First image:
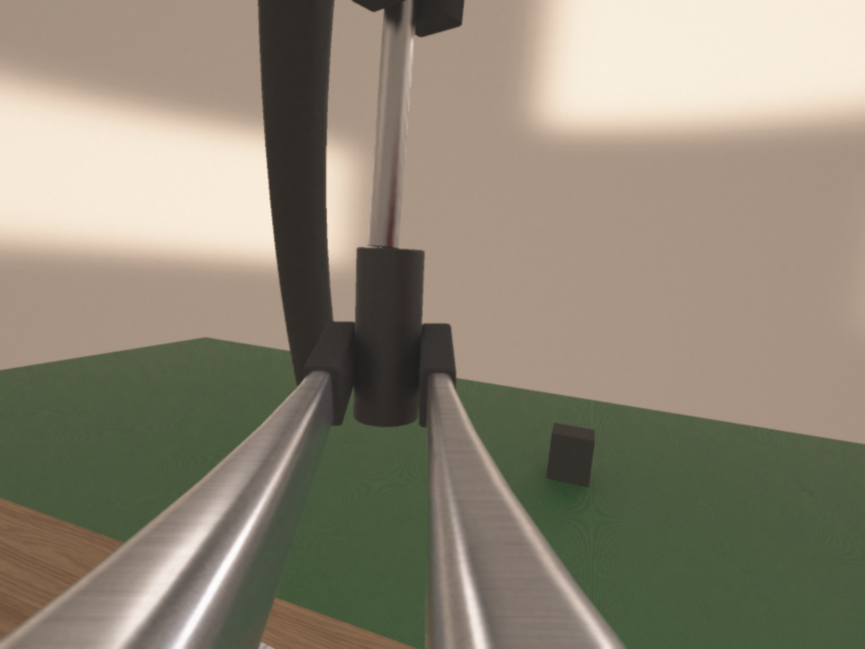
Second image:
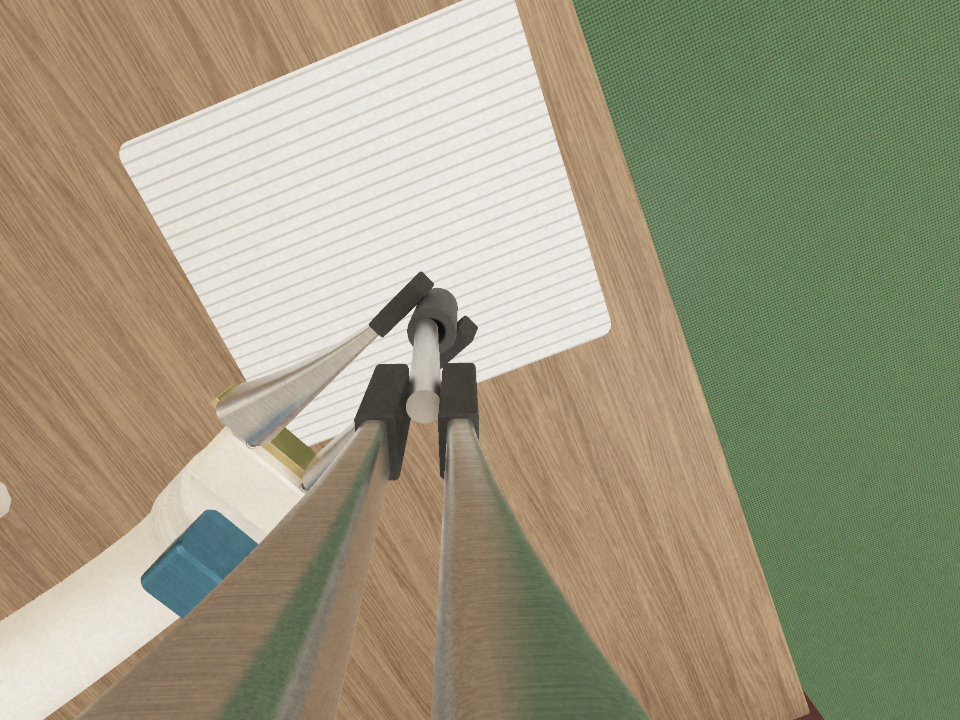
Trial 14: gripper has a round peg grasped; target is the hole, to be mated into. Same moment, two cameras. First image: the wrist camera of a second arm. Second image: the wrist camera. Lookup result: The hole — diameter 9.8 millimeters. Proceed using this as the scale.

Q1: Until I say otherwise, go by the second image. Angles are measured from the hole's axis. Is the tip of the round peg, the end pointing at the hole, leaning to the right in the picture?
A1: No

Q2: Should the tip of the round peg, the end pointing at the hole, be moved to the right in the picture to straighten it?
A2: Yes

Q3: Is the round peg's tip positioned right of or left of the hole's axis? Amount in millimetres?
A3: Left, 2 mm

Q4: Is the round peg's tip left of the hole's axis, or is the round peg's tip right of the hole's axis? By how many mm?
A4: Left, 2 mm

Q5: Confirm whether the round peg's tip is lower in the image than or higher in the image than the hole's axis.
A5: Higher
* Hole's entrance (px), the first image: (390, 248)
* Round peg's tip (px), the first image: (382, 246)
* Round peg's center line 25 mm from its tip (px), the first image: (389, 151)
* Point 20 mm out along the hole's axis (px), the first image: (393, 172)
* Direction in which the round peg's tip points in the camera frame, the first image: [-0.08, 0.99, 0.10]
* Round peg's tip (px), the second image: (426, 329)
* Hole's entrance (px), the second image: (431, 332)
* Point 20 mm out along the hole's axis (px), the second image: (428, 346)
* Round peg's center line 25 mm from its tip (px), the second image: (426, 347)
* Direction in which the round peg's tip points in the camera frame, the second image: [-0.09, -0.29, 0.95]
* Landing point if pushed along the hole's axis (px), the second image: (426, 329)
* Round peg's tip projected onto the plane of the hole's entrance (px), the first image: (382, 248)
